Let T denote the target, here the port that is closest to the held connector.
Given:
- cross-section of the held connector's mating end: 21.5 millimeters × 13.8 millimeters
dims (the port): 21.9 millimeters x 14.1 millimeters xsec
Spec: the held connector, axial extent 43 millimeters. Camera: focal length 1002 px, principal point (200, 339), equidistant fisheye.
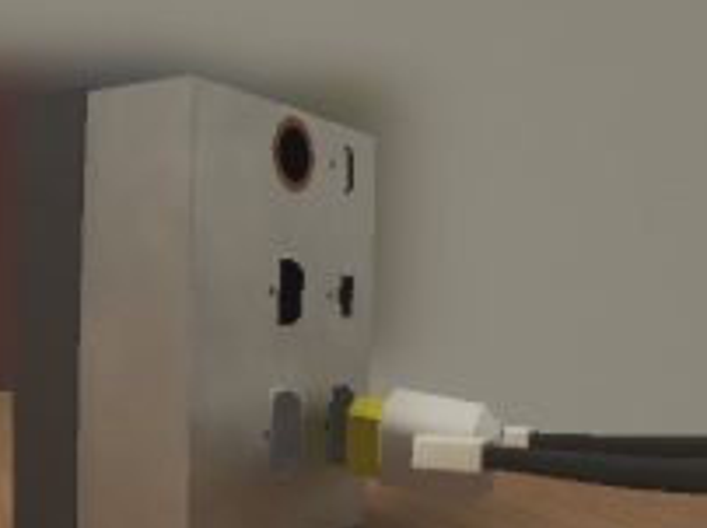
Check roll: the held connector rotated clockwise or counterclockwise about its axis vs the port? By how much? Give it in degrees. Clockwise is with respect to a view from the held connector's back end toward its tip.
Counterclockwise, 28.4°
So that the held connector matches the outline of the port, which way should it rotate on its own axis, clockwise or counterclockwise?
Clockwise
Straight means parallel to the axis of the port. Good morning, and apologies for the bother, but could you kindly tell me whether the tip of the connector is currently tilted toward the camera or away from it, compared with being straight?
Toward
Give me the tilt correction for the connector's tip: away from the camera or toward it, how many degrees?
Away from the camera, 11.9°
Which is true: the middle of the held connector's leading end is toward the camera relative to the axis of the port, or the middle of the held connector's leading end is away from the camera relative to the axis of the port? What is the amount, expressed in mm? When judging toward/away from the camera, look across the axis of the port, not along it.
Away, 3.1 mm
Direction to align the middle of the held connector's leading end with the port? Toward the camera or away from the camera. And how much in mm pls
Toward, 3.1 mm
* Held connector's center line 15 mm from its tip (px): (403, 440)
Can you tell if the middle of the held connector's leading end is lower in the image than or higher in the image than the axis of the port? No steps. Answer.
Lower
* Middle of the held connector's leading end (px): (354, 429)
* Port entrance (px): (342, 423)
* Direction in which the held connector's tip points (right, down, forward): [-0.89, -0.16, 0.44]
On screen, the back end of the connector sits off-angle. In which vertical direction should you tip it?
Up
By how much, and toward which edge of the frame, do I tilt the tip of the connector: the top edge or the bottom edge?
6.0° toward the bottom edge
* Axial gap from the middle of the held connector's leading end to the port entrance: 2.4 mm
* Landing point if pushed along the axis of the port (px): (347, 429)
